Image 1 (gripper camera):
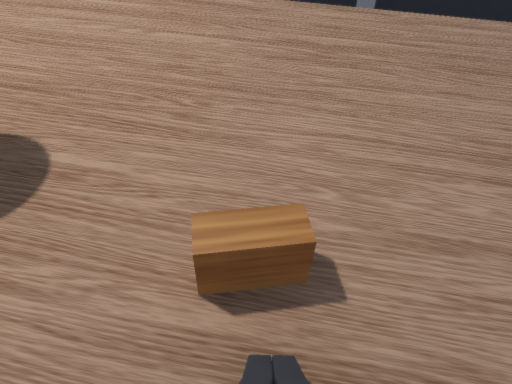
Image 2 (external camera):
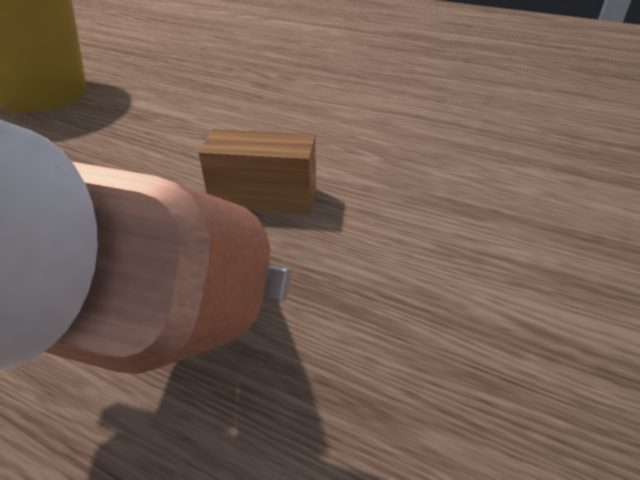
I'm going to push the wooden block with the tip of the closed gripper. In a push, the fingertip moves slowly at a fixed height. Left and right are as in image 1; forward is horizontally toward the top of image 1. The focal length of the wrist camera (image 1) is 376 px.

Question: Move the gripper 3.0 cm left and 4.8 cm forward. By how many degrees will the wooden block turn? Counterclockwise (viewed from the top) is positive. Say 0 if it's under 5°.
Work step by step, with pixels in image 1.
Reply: The push goes from [270, 379] to [203, 269].
In image 1, it goes mostly up.
The center of mass is at [251, 249]. Projected to the push's height, it's at [250, 260].
The push's line passes left of the center of mass.
Pushing up, left of the center of mass, turns it clockwise.
Answer: -31

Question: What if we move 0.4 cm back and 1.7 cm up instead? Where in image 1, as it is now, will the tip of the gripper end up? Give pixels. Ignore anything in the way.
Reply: [274, 374]

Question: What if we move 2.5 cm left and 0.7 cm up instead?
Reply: [201, 372]
